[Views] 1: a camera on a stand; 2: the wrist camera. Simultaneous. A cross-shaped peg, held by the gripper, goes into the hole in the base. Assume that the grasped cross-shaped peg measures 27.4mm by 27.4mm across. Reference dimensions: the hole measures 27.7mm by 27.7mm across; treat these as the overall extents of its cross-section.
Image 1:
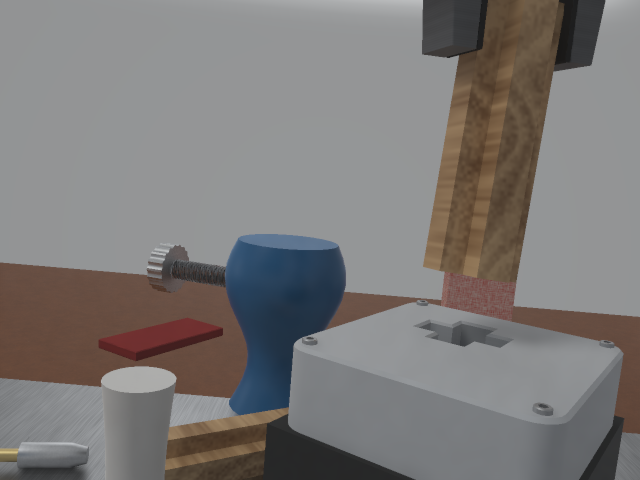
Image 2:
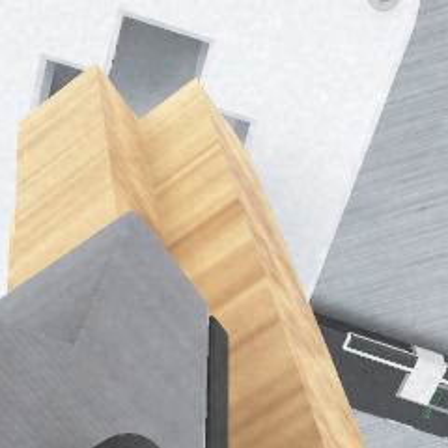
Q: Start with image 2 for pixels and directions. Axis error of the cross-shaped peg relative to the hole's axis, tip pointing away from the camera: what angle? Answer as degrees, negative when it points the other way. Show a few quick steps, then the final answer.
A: Tip at (129, 185)
10 mm back along its center line: (135, 220)
If it were straight, that would be at (123, 216)
The difference has a component of 1.2 px farther from the camera
At about 8.44 px/mm, that's 1.2 / 8.44 = 0.1 mm
Its rear end leans asin(0.1 / 10) = 1° that way, so its tip points closer to the camera
Answer: -1

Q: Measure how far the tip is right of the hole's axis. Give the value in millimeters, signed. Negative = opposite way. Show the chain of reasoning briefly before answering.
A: Tip at (129, 185), hole at (139, 135)
Gap along the axis ≈ 19.1 mm
Pushed straight in, it lands at (139, 135)
Its miss has a component of 0.0 px right
Scale that way ≈ 7.58 px/mm
Offset = 0.0 / 7.58 = 0.0 mm
Answer: 0.0

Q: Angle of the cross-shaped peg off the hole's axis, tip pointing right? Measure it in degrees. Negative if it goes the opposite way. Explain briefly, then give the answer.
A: Tip at (129, 185)
10 mm back along its center line: (135, 220)
If it were straight, that would be at (123, 216)
The difference has a component of 12.3 px right
At about 8.95 px/mm, that's 12.3 / 8.95 = 1.4 mm
Its rear end leans asin(1.4 / 10) = 8° that way, so its tip points left
Answer: -8
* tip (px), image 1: (469, 274)
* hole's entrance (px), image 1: (462, 332)
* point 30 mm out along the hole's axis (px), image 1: (473, 240)
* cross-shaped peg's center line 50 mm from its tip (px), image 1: (496, 118)
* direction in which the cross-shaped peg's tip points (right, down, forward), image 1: [-0.16, 0.99, 0.03]
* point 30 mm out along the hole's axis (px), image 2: (123, 220)
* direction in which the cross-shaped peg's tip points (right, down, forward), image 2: [-0.13, -0.61, 0.78]
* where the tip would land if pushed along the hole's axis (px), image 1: (462, 332)
